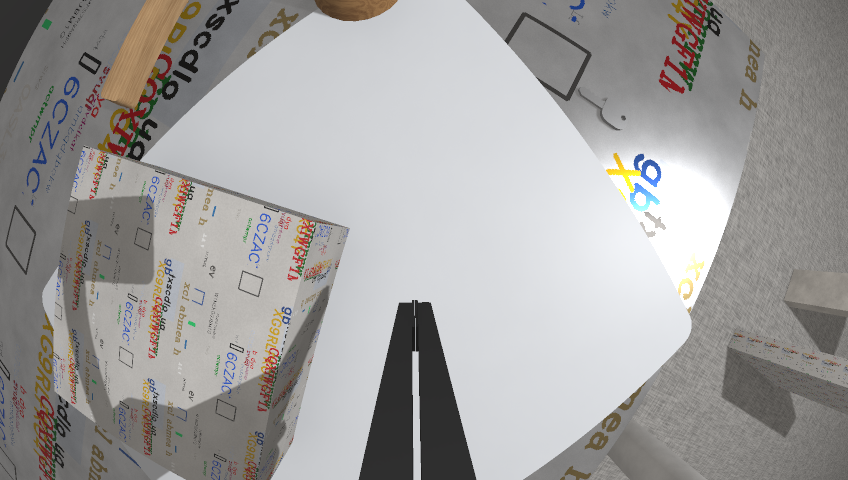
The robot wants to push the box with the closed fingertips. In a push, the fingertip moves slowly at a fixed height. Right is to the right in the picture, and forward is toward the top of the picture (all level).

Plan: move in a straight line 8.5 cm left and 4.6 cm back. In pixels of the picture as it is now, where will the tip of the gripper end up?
(237, 399)

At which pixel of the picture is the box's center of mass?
(182, 316)

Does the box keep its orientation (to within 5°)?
No

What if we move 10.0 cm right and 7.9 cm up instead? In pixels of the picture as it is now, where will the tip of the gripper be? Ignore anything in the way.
(751, 342)

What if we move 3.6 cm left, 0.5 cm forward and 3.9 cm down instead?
(345, 288)
